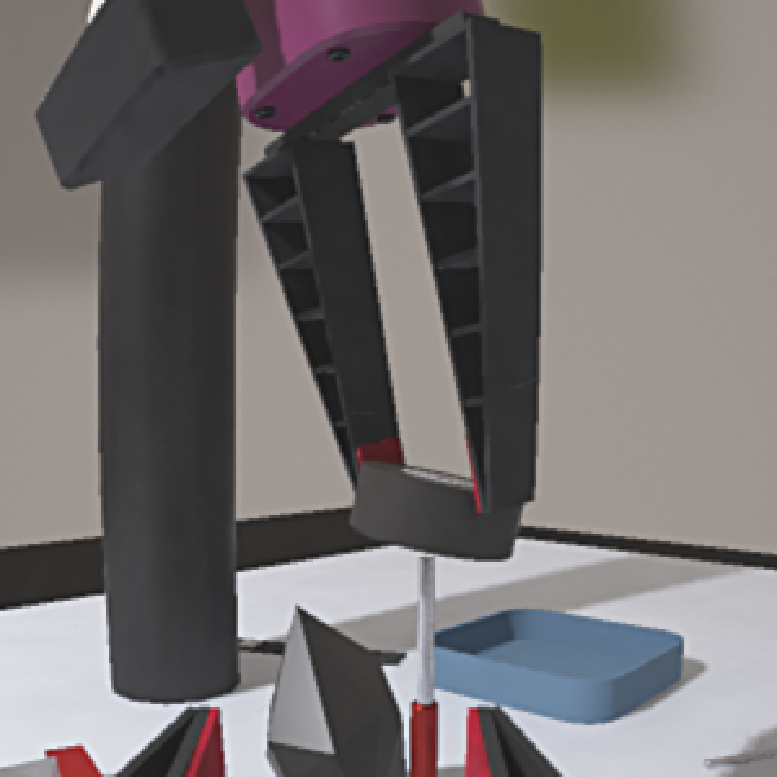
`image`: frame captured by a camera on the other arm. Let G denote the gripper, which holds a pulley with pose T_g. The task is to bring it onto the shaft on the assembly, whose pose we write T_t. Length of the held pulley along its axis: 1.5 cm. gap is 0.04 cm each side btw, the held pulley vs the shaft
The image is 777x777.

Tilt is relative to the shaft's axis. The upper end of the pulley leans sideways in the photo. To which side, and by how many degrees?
Right, 11°
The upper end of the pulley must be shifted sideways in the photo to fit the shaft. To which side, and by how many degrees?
Left, 11°
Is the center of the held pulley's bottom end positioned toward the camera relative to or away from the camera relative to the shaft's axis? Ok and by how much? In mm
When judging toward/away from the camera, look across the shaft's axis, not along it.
Hard to tell from this view: probably between 8.0 mm toward and 7.0 mm away. I'd look again from closer, or from another side.
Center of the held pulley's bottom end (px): (430, 541)
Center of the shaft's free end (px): (426, 557)
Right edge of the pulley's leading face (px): (511, 557)
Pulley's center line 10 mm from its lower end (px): (439, 500)
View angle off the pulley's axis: 81°
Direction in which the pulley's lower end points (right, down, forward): [-0.20, 0.97, 0.12]
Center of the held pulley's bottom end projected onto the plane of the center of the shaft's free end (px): (430, 558)
